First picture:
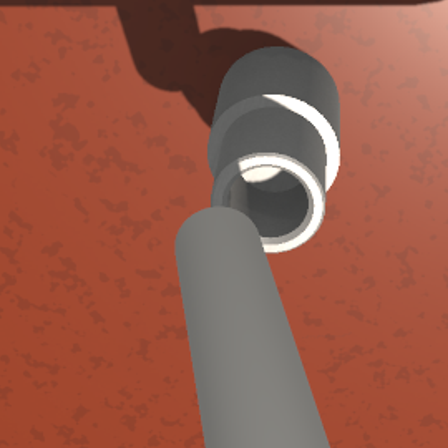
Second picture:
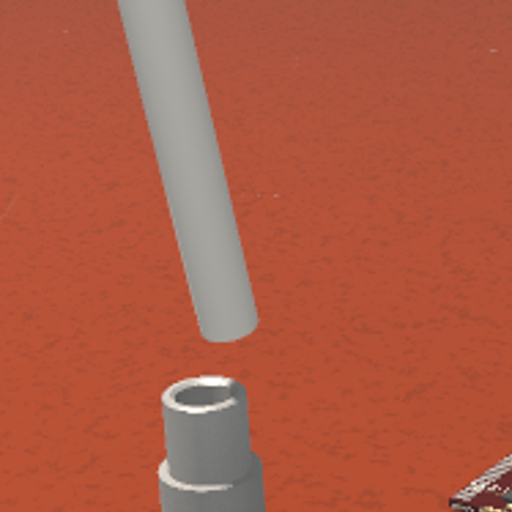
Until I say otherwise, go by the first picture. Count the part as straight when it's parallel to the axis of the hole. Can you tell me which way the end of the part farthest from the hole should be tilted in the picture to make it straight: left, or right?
Left
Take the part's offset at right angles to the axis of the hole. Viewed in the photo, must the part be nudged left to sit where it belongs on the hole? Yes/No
No
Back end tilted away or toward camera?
toward
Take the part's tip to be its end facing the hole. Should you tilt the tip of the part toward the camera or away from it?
toward
